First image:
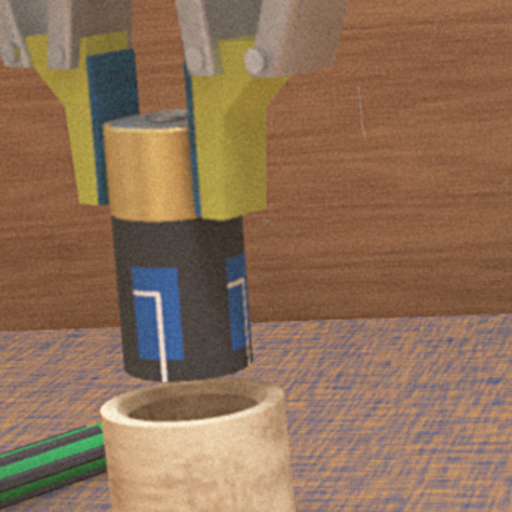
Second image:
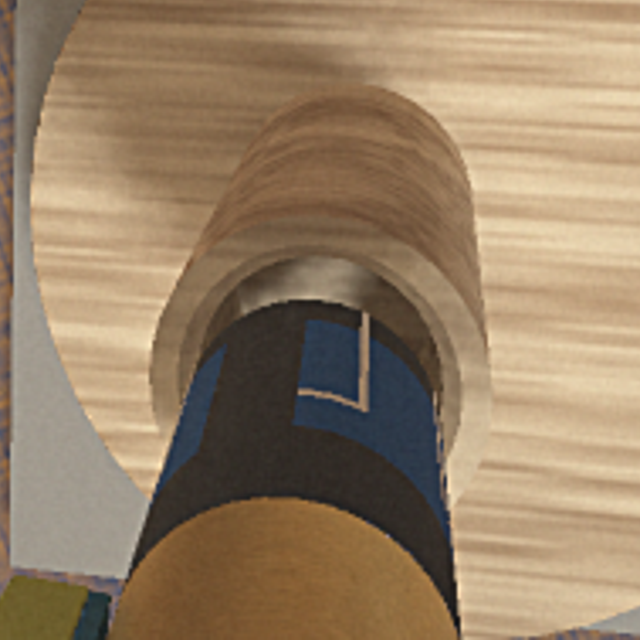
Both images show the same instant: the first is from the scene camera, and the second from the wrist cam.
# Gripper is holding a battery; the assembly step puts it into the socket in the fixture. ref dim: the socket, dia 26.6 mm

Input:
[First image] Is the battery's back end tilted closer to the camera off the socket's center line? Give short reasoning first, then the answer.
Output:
If it were straight, the battery would be seen about 77° from end-on
It's seen about 75° from end-on
Its back end leans 77 - 75 = 2° closer to the camera, so its tip points farther from the camera
Final answer: yes

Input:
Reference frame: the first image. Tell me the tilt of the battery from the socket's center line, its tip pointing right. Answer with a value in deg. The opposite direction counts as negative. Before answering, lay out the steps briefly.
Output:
Tip at (188, 365)
50 mm back along its center line: (168, 119)
If it were straight, that would be at (162, 118)
The difference has a component of 6.6 px right
At about 5.09 px/mm, that's 6.6 / 5.09 = 1.3 mm
Its back end leans asin(1.3 / 50) = 1° that way, so its tip points left
Final answer: -1
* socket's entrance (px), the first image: (191, 401)
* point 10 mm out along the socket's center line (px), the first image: (186, 352)
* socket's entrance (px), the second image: (317, 387)
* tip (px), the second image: (310, 425)
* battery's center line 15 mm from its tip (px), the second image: (300, 521)
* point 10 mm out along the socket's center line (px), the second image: (307, 439)
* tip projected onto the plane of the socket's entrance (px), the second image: (318, 387)
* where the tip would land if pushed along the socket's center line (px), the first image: (192, 401)
